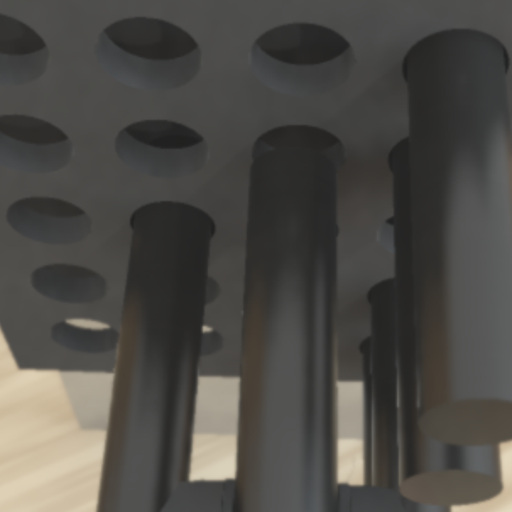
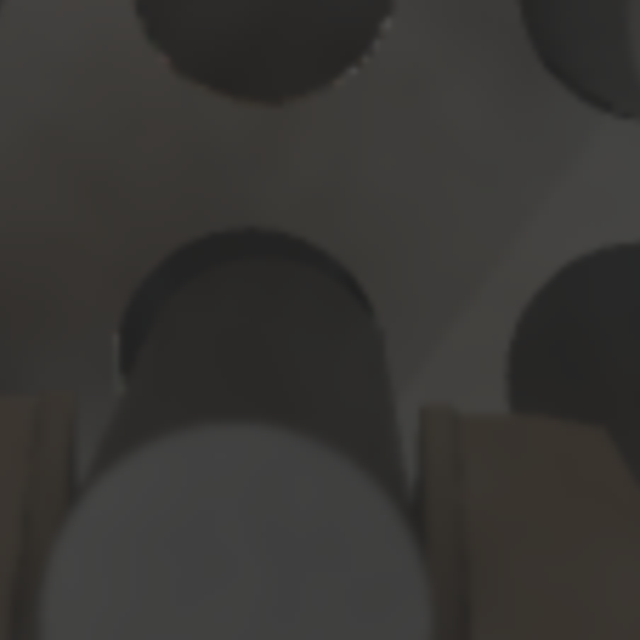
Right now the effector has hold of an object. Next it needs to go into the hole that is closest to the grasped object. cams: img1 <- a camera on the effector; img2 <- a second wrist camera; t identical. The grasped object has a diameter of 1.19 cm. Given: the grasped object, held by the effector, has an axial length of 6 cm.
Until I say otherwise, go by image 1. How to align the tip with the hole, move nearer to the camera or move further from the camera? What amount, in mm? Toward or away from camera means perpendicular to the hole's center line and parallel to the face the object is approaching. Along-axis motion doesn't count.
0.4 mm further

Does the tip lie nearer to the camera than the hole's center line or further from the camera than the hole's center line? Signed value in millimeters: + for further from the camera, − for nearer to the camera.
-0.4

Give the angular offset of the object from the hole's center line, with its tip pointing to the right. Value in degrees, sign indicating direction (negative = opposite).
-1

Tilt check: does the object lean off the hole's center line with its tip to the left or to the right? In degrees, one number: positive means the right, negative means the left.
-1

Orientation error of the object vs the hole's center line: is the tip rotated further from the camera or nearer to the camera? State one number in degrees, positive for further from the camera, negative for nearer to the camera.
-1
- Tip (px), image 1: [293, 173]
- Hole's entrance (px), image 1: [298, 154]
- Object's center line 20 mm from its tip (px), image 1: [290, 301]
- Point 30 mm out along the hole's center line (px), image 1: [291, 347]
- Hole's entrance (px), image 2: [249, 364]
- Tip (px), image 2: [263, 383]
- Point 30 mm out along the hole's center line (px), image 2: [246, 460]
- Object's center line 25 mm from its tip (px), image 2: [254, 457]
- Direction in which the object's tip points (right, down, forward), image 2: [0.01, 0.08, 1.00]
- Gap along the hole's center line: 3.5 mm
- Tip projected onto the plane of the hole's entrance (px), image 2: [263, 373]
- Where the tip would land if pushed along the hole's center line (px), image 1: [293, 152]
